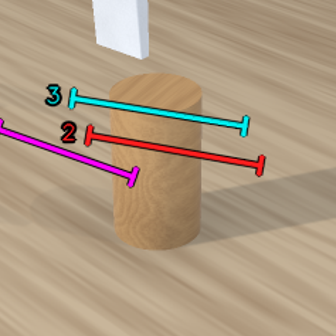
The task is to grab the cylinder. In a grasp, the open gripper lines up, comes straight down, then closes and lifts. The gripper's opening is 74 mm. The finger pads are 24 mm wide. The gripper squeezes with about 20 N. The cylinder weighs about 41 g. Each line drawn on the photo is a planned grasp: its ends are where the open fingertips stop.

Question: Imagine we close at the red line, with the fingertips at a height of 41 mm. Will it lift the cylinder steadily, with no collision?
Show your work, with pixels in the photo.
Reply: Open fingertips: (88, 135) and (260, 165)
Way in: clear.
The fingers overlap it by 23 mm from their tips.
Width at the pads: 36 mm
Once gripped, the pads press on it head-on.
Weight: about 41 g
Center of mass: (156, 161), 3 mm horizontally from the middle of where it's gripped
The pads can hold that.
Answer: Yes
